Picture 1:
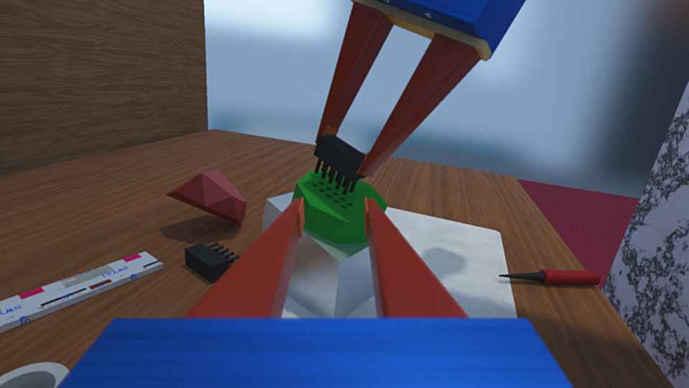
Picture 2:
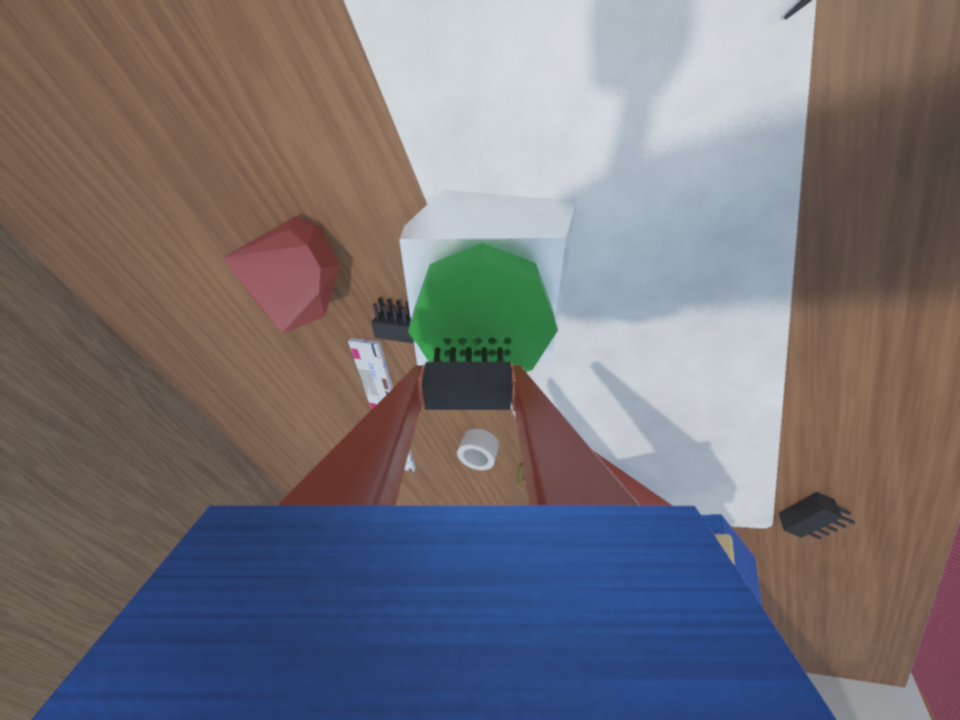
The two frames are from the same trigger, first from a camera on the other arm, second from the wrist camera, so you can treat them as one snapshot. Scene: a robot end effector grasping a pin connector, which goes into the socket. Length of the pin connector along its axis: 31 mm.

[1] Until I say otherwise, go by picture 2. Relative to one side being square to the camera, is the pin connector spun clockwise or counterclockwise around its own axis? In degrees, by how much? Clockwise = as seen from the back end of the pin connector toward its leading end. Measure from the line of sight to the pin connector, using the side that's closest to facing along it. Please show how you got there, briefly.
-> Across its leading end, its midline runs from [435, 355] to [502, 355]
Square to the camera, that would run from [435, 354] to [502, 356]
So it's rolled about 2° counterclockwise
Answer: 2° counterclockwise
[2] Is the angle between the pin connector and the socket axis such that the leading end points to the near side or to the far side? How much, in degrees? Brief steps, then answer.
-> If it were straight, the pin connector would be seen about 39° from end-on
It's seen about 39° from end-on
Its back end leans 39 - 39 = 0°
Answer: 0°
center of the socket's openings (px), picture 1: [332, 194]
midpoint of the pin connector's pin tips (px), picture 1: [333, 182]
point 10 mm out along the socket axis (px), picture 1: [336, 184]
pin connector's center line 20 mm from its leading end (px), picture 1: [340, 160]
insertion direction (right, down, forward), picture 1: [-0.31, 0.82, 0.48]
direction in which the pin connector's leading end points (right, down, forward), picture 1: [-0.31, 0.82, 0.48]
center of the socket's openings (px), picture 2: [477, 347]
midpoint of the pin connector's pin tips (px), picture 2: [469, 355]
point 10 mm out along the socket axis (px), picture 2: [477, 359]
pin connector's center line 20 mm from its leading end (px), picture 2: [468, 381]
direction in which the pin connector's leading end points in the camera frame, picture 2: [0.00, -0.64, 0.77]
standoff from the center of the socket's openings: 8.7 mm
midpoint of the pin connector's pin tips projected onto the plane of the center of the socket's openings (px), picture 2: [469, 345]
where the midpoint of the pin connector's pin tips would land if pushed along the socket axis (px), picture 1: [330, 191]
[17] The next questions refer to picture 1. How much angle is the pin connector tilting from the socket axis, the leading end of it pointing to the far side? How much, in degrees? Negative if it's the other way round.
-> 0
